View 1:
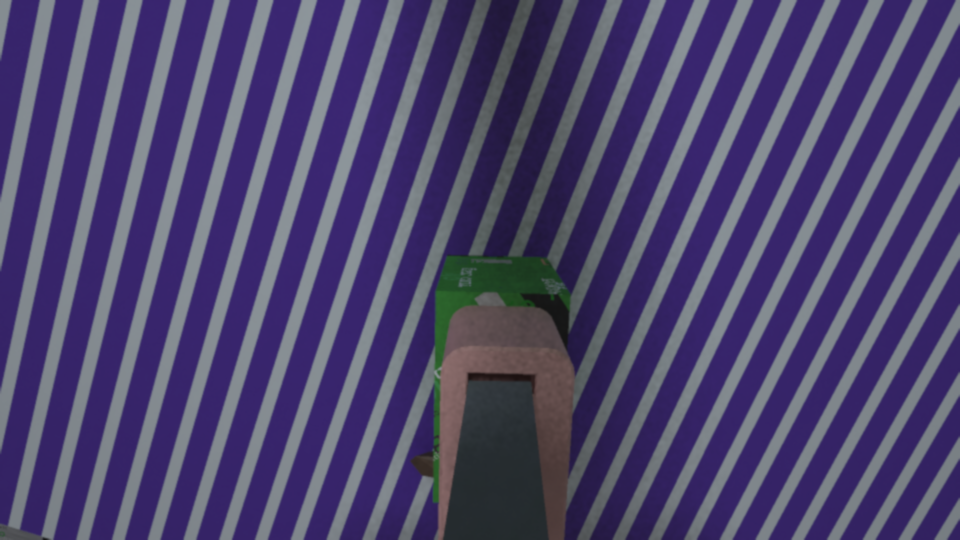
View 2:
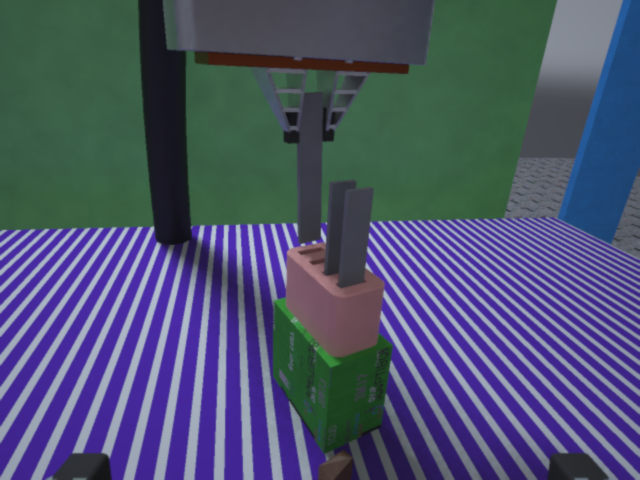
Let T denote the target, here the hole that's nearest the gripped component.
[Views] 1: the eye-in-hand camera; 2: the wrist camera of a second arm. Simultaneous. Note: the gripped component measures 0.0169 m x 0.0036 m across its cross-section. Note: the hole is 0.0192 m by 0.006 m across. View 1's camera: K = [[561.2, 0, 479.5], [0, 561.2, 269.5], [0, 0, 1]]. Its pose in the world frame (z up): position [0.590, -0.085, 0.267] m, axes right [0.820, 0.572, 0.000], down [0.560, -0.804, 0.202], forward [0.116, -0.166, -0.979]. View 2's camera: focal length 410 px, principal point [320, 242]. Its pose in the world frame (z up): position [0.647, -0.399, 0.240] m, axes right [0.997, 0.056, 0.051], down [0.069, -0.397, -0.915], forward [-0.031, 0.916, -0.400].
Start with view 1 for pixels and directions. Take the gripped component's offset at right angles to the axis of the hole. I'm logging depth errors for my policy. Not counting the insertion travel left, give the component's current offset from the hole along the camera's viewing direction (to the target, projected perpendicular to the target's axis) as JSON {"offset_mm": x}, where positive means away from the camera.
{"offset_mm": -2.1}
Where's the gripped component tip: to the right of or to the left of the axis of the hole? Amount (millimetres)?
Left, 0.5 mm
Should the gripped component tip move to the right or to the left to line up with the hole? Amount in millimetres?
Right, 0.5 mm
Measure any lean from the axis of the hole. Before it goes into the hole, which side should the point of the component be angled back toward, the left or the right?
It should be angled back toward the left.
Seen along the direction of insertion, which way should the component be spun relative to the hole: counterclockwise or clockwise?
It should be spun clockwise.
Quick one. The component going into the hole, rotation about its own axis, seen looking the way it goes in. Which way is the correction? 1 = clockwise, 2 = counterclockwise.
1
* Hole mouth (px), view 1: [501, 384]
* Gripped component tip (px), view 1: [499, 387]
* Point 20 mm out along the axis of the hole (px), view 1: [504, 416]
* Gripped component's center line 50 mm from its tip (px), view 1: [497, 497]
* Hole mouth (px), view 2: [311, 250]
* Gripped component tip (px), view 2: [309, 241]
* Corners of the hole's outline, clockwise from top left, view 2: [297, 251], [320, 246], [325, 250], [301, 254]
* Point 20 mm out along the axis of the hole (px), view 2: [312, 224]
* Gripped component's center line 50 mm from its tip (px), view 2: [309, 172]
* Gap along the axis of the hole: 6.8 mm
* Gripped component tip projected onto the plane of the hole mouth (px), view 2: [309, 249]
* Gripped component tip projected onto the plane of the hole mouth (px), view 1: [498, 377]
